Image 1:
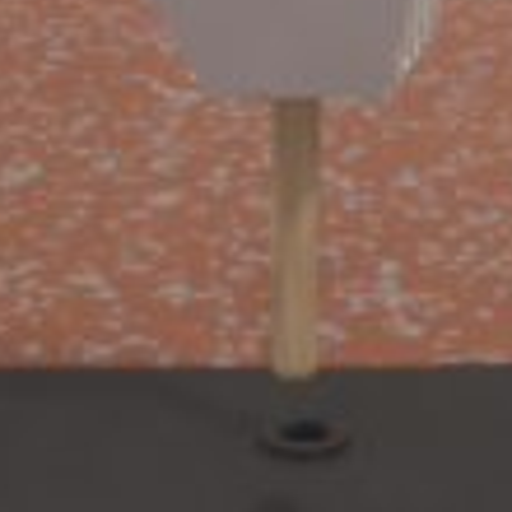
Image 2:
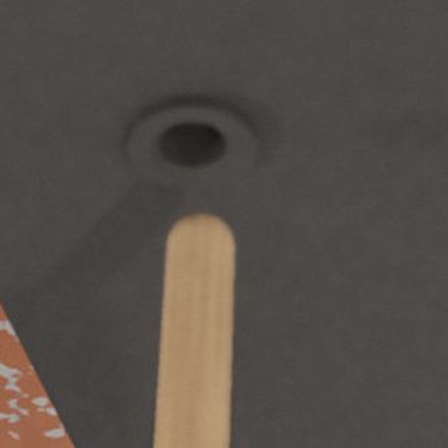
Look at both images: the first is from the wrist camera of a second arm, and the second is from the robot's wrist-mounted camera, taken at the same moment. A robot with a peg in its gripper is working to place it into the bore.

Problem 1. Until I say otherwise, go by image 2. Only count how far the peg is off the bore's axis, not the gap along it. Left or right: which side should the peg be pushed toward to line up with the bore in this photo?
left
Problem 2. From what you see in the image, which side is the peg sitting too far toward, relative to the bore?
The right
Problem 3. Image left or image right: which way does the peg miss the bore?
Image right
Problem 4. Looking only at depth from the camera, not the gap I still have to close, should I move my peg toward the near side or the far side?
Toward the near side.
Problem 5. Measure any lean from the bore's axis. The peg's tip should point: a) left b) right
a
